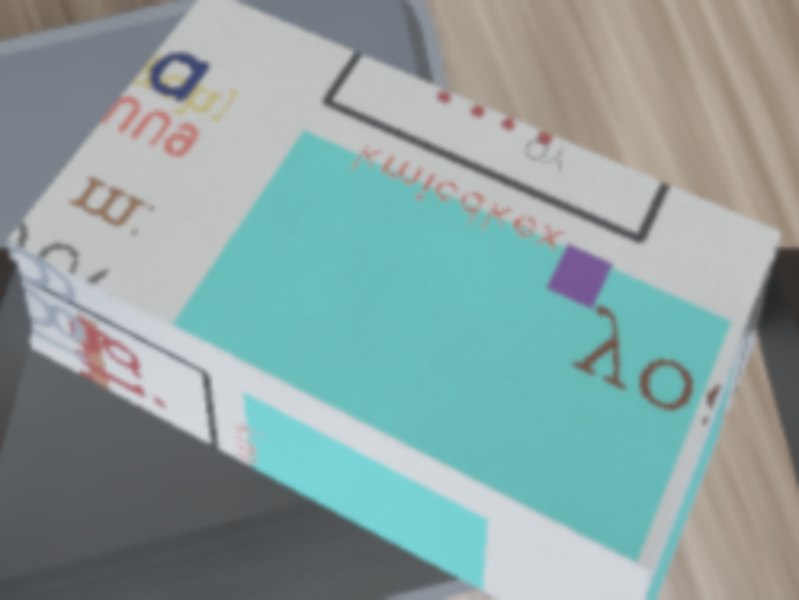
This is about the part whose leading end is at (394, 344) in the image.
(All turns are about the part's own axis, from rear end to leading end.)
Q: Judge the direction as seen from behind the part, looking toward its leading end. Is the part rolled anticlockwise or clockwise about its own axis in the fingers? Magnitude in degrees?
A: 28° clockwise
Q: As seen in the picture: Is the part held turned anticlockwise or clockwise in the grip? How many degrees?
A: 28° clockwise
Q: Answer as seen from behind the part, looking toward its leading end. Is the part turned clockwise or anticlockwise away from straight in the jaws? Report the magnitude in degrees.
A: 28° clockwise
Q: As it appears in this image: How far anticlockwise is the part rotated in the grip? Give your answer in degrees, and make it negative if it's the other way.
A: -28
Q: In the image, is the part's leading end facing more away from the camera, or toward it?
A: away
